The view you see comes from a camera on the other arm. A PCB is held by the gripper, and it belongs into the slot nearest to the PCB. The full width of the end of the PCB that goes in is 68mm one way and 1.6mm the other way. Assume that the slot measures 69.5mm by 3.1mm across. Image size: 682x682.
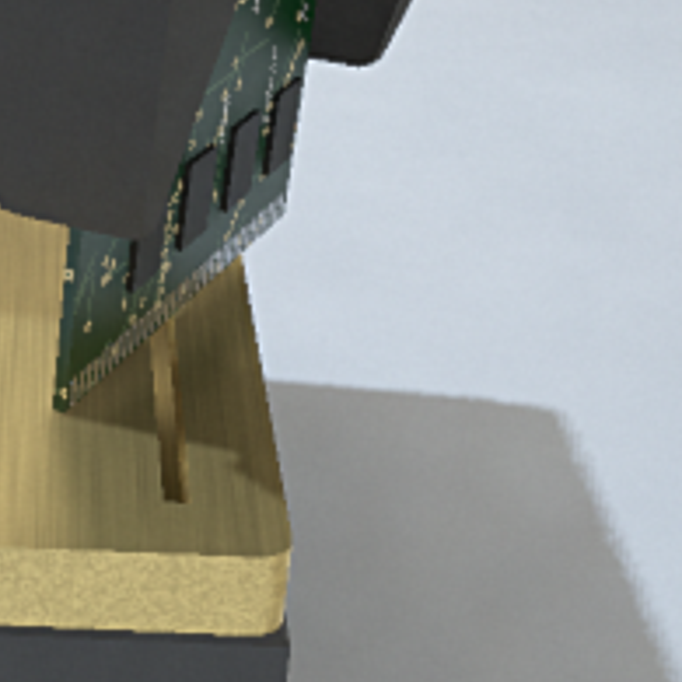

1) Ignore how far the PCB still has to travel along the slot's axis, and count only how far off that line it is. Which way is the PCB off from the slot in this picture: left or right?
right

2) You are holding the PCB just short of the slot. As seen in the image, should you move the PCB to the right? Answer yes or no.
No

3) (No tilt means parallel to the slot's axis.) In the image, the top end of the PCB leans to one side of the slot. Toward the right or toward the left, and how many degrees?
Toward the right, 2°

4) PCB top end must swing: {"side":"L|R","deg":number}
{"side":"L","deg":2}

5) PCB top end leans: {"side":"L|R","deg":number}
{"side":"R","deg":2}

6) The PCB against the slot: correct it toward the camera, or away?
toward the camera

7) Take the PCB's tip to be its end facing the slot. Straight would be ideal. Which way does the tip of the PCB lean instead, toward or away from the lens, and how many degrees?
Away from the lens, 2°

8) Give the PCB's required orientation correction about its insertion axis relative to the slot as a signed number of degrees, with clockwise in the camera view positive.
-26°
